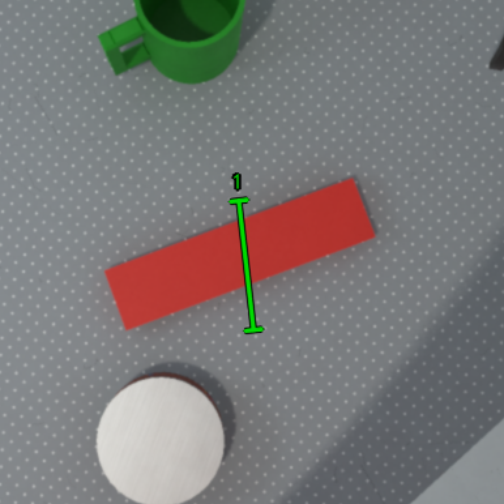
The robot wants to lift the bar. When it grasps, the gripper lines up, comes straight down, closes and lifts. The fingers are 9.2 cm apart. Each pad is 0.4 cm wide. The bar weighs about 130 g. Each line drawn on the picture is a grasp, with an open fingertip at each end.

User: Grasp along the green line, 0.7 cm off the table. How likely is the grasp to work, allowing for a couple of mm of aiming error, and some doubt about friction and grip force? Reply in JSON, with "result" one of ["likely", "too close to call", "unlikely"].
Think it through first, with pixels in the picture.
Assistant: Open fingertips: (238, 200) and (253, 330)
Way in: clear.
The fingers overlap it by 1.0 cm from their tips.
Width at the pads: 4.6 cm
Once gripped, the pads press on it about 10° from head-on.
Weight: about 130 g
Center of mass: (239, 254), 0.5 cm horizontally from the middle of where it's gripped
The pads can hold that.
Answer: {"result": "likely"}
